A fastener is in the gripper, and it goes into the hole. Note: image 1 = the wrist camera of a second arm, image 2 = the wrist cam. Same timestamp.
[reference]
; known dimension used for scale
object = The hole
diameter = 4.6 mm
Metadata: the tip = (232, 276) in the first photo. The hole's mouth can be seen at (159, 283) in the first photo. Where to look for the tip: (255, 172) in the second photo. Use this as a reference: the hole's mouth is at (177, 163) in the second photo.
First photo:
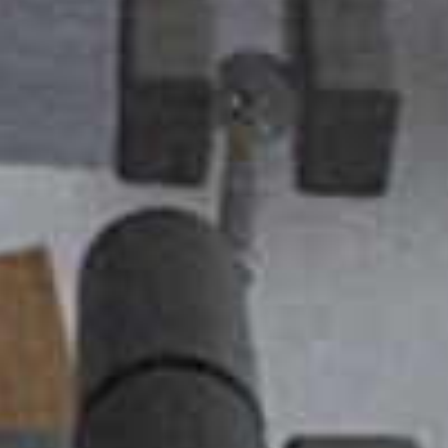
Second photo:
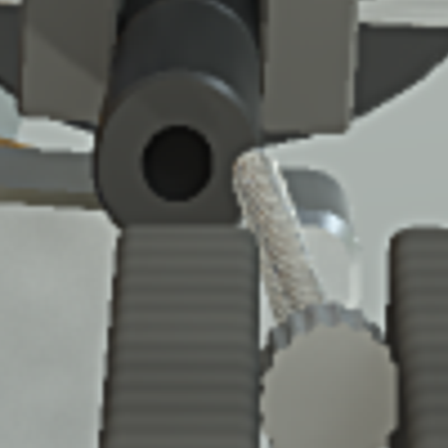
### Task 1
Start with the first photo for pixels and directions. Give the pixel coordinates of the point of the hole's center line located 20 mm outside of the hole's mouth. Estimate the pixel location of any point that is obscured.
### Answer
(151, 151)

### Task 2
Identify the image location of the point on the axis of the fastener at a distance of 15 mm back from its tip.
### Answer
(245, 164)

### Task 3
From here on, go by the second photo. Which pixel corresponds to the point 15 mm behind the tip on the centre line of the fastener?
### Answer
(292, 284)

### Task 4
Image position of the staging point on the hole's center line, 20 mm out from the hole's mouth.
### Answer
(166, 289)

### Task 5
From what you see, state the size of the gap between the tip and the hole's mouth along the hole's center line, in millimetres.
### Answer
1

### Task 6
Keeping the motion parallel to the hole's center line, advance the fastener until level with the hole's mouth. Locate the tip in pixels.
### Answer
(255, 165)

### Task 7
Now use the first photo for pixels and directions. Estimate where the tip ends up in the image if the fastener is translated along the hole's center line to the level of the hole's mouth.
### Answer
(234, 287)

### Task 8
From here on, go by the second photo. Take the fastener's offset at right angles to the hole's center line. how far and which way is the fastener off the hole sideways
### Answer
5 mm right

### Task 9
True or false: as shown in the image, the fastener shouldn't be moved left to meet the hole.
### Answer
False

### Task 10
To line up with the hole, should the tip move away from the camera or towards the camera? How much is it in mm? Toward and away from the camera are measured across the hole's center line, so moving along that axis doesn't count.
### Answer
0 mm

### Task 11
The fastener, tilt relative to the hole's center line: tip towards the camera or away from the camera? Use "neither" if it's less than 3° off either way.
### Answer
Towards

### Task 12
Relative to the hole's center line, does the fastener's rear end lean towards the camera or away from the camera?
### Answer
Away

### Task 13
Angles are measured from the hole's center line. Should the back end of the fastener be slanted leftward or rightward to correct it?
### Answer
It should be slanted leftward.

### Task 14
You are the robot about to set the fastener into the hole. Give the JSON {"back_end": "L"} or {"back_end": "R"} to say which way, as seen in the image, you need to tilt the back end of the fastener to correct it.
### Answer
{"back_end": "L"}
